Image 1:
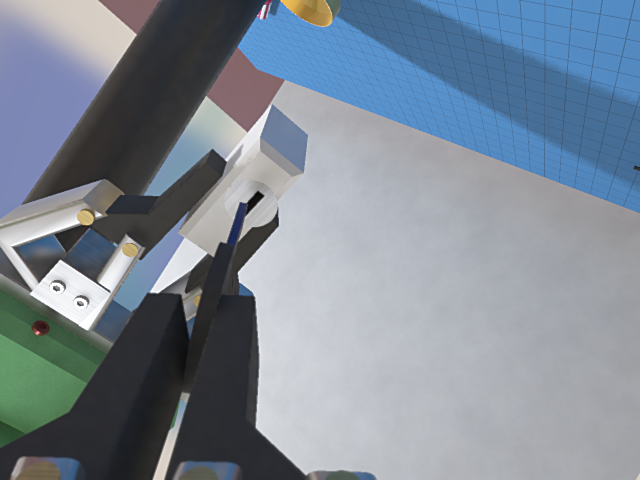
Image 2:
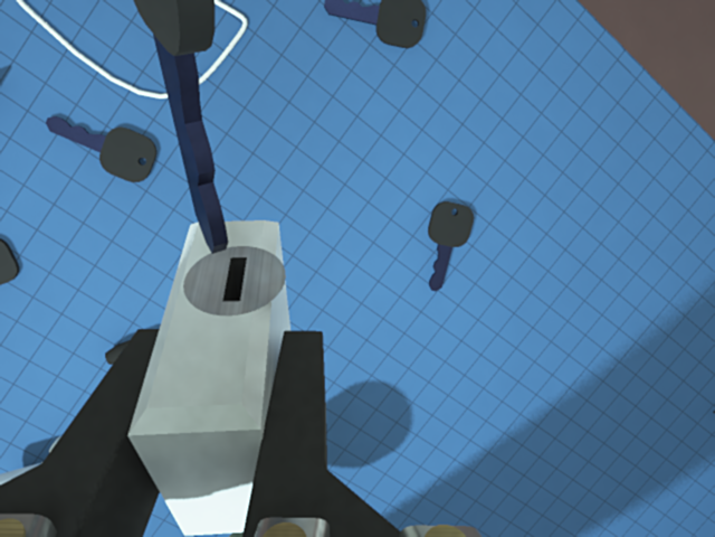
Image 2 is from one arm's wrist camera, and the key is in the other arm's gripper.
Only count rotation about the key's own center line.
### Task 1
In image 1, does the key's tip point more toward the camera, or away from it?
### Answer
away
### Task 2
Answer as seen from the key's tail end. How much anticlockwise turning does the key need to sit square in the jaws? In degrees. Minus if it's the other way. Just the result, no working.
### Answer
14
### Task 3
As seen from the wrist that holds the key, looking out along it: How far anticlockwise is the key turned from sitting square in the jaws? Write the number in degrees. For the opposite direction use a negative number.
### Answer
-14
